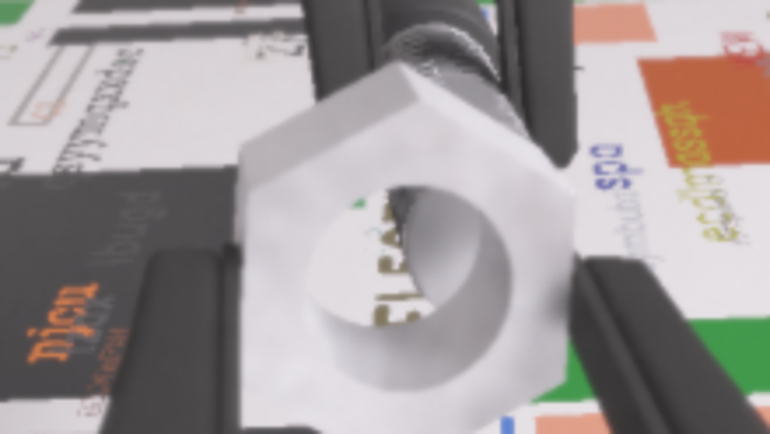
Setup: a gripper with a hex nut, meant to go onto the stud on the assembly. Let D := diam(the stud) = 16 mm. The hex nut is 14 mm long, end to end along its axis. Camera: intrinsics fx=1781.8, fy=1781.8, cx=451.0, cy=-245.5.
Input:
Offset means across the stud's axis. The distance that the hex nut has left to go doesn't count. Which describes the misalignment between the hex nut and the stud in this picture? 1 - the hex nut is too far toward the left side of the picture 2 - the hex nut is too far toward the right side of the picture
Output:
1
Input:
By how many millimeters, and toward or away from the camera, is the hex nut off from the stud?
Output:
7.9 mm toward the camera.
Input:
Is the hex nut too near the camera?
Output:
Yes
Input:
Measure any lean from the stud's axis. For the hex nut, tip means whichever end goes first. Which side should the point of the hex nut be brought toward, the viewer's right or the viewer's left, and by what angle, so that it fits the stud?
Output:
The viewer's right, 3°
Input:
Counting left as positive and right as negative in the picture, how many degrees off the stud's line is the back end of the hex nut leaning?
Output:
-3°
